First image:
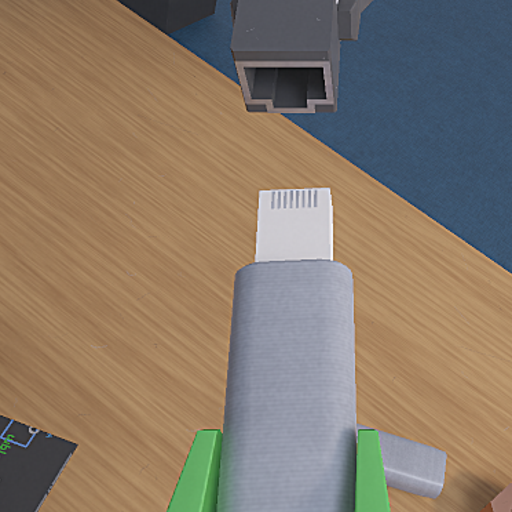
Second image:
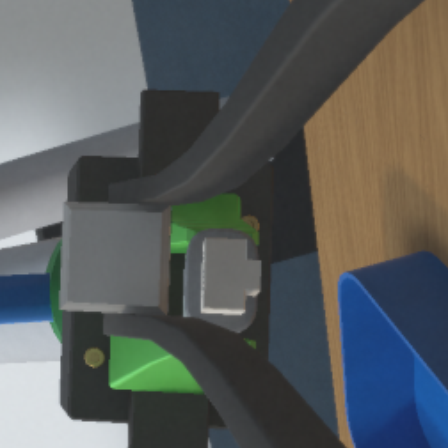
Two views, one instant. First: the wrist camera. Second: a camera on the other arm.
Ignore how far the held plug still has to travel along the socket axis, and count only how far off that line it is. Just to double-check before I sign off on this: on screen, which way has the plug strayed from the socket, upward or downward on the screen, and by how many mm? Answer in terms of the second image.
Downward, 1.5 mm
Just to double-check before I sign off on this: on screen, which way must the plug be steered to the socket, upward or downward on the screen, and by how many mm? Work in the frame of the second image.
Upward, 1.5 mm
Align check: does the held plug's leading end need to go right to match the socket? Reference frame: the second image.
No
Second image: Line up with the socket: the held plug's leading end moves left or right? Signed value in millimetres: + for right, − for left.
-15.7
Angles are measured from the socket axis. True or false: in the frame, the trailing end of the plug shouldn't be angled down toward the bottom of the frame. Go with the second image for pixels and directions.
True
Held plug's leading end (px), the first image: (297, 199)
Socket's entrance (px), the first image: (286, 83)
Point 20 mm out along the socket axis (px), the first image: (275, 185)
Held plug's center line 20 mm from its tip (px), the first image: (294, 306)
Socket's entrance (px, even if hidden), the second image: (121, 263)
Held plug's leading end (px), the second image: (225, 274)
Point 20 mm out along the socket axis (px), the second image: (126, 266)
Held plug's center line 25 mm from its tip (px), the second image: (219, 284)
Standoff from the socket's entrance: 11.5 mm
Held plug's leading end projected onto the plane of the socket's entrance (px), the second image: (227, 272)
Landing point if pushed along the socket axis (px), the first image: (301, 145)
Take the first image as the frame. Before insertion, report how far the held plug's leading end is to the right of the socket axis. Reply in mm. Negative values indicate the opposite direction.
3.5
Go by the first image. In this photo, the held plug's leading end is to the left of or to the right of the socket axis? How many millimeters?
3.5 mm right
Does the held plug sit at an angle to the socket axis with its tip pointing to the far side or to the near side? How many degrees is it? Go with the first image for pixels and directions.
1 deg to the far side
